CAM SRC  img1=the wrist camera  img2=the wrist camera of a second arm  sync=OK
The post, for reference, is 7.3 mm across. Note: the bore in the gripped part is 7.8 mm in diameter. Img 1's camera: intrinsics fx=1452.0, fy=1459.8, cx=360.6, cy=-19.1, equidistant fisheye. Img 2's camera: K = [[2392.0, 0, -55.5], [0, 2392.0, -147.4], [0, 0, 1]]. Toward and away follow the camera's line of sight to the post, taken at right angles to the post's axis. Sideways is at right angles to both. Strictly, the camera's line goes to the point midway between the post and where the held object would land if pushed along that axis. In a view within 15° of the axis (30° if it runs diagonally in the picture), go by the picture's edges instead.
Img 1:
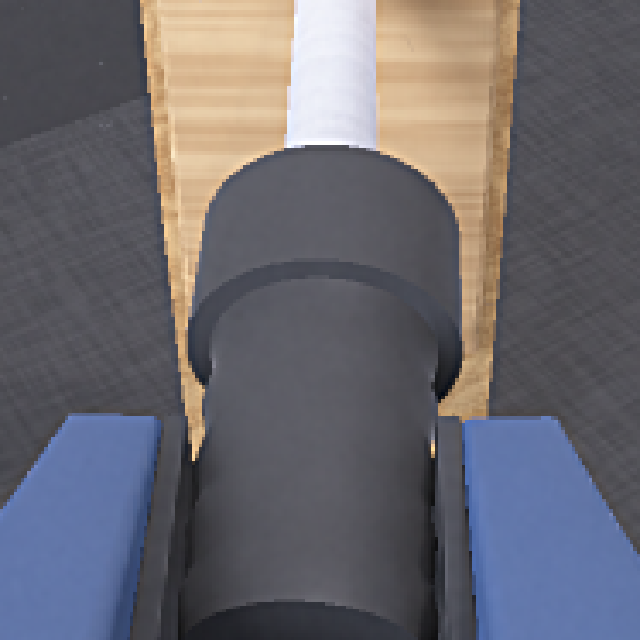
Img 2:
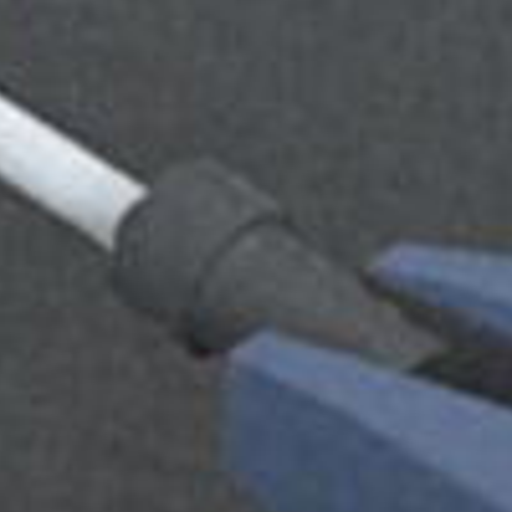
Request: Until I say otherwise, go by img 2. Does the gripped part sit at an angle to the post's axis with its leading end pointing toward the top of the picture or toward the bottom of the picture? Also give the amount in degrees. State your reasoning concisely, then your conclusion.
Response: Leading end at (165, 229)
20 mm back along its center line: (303, 331)
If it were straight, that would be at (308, 321)
The difference has a component of 11.5 px toward the bottom of the picture
At about 9.64 px/mm, that's 11.5 / 9.64 = 1.2 mm
Its back end leans asin(1.2 / 20) = 3° that way, so its leading end points toward the top of the picture
Final answer: 3° up

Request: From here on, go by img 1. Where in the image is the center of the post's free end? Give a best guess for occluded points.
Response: (329, 216)

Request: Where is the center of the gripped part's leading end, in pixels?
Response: (331, 237)

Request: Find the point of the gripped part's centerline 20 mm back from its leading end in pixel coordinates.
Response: (317, 464)

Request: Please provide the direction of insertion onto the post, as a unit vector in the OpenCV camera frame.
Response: [0.00, -0.52, 0.85]

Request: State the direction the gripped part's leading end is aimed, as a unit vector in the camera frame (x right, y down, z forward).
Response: [0.03, -0.57, 0.82]

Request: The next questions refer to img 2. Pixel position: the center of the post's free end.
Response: (135, 223)

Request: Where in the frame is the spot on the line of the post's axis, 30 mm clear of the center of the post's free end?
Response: (350, 362)

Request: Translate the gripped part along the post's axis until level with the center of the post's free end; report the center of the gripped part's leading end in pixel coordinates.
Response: (137, 212)

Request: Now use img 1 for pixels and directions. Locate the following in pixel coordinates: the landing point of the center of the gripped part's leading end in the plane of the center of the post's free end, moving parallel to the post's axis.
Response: (332, 201)
